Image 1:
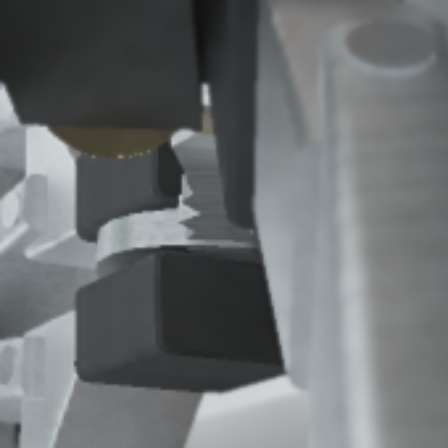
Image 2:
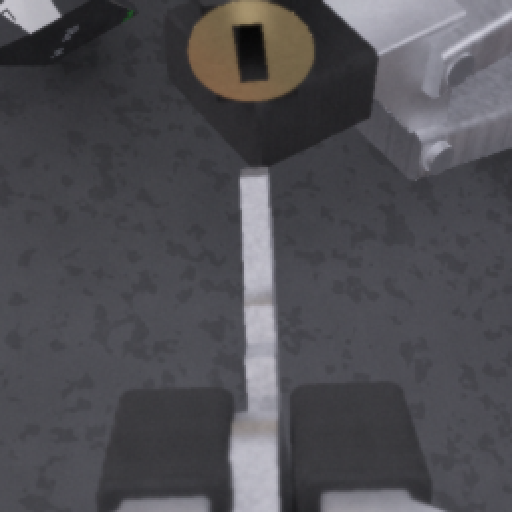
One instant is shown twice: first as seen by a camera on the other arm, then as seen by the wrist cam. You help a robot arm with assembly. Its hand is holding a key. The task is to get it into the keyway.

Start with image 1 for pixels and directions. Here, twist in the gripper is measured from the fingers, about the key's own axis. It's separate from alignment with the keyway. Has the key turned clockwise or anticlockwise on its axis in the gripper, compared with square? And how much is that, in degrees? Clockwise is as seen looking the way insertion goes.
5 degrees anticlockwise
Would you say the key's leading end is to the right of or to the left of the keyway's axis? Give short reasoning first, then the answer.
Leading end at (207, 119), keyway at (115, 74)
Gap along the axis ≈ 10.5 mm
Pushed straight in, it lands at (203, 70)
Its miss has a component of 87.7 px to the right
Scale that way ≈ 13.05 px/mm
Offset = 87.7 / 13.05 = 6.7 mm
Answer: right
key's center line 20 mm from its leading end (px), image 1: (213, 193)
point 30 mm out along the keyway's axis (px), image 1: (142, 194)
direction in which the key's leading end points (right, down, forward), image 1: [-0.06, -0.43, -0.90]
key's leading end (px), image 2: (255, 174)
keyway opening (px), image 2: (251, 53)
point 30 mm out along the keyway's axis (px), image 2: (260, 285)
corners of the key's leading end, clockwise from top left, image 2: (241, 168), (267, 166), (269, 180), (244, 182)
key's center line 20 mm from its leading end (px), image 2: (261, 330)
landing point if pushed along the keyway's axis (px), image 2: (252, 101)
